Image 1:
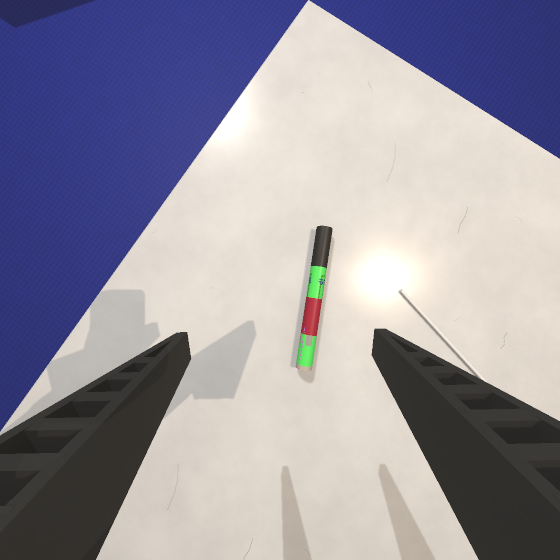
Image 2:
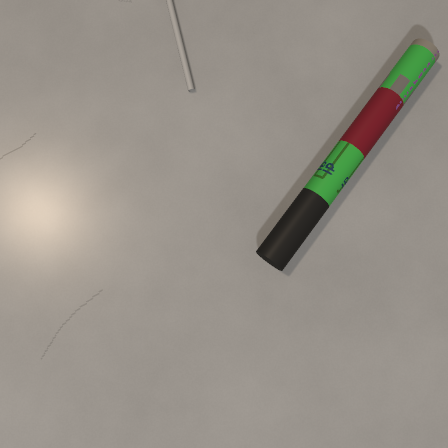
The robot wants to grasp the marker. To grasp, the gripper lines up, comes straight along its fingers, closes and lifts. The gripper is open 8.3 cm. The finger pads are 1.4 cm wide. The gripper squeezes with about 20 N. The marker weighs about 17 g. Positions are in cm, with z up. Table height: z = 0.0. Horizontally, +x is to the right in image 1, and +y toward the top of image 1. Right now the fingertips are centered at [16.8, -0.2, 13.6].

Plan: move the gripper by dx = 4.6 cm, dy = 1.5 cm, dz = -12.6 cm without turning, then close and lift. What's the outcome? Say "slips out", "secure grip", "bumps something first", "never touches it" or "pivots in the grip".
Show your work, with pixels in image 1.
Open fingertips: [285, 301] and [370, 300]
Their height above the table: 1.1 cm
Way in: clear.
The fingers overlap it by 0.8 cm from their tips.
Width at the pads: 1.5 cm
Once gripped, the pads press on it head-on.
Weight: about 17 g
Center of mass: [314, 296]
The pads can hold that.
Answer: secure grip

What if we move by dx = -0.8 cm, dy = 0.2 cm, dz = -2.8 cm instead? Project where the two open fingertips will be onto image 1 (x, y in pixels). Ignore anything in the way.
[194, 331] and [340, 328]

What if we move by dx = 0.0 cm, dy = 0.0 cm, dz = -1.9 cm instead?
[202, 337] and [359, 334]

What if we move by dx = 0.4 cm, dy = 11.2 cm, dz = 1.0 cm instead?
[194, 89] and [385, 86]

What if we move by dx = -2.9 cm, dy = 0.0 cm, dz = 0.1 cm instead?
[123, 346] and [308, 342]
